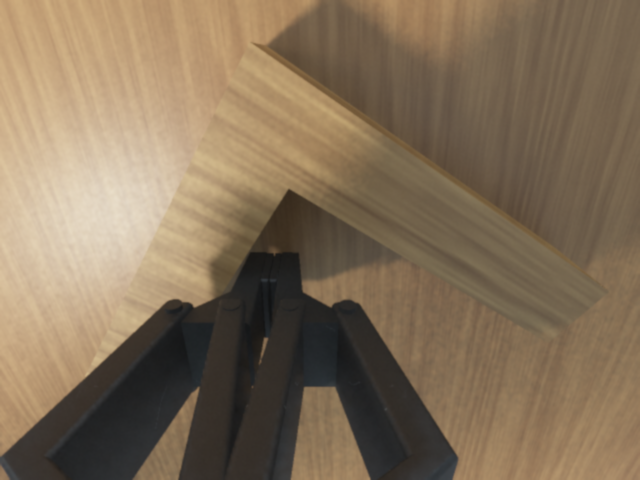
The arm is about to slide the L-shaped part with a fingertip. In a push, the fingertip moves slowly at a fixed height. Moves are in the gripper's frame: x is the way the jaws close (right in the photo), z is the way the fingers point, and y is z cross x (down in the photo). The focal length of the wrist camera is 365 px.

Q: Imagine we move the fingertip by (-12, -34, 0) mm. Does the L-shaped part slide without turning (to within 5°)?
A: No.

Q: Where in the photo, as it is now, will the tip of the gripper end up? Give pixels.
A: (234, 191)

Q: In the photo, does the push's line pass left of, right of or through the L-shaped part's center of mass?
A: Left of it
